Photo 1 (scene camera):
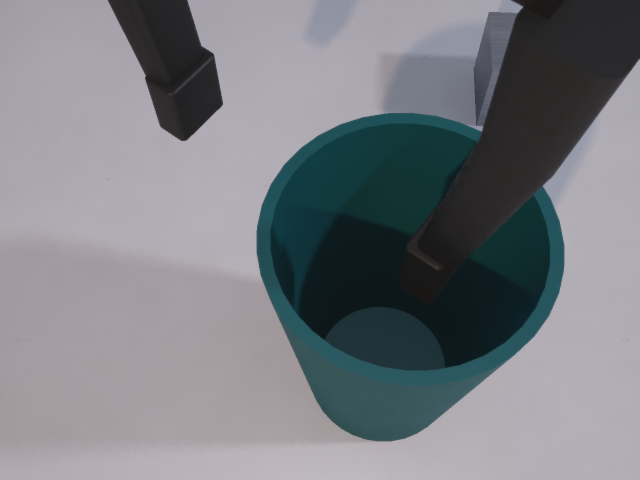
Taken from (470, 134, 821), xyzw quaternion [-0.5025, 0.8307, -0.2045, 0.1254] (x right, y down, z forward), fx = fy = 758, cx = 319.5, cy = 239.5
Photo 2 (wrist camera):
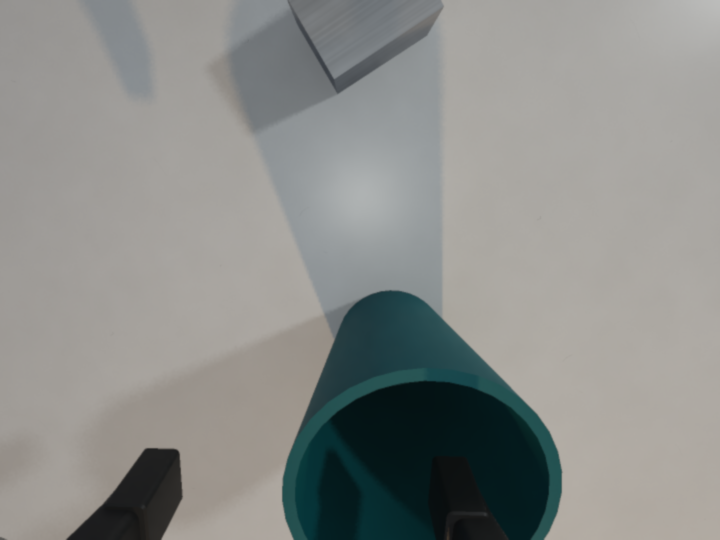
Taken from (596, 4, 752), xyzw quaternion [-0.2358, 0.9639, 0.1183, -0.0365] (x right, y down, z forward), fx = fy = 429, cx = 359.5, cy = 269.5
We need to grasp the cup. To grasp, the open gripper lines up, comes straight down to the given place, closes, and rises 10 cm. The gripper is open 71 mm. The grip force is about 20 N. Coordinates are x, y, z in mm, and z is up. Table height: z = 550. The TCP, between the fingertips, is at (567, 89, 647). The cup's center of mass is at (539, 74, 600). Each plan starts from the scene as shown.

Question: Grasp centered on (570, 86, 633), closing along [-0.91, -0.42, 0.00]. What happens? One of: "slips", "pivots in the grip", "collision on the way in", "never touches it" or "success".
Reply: success

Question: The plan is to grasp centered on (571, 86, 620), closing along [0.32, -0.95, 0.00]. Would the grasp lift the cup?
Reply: No.

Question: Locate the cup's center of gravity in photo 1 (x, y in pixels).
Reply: (391, 318)

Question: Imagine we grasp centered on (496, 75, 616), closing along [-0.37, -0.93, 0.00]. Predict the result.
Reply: A finger catches its edge, and pushes it aside.

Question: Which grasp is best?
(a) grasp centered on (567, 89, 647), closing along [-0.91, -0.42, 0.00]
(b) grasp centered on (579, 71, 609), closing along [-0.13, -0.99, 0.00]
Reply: (a)

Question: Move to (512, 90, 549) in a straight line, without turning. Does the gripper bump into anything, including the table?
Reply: Yes
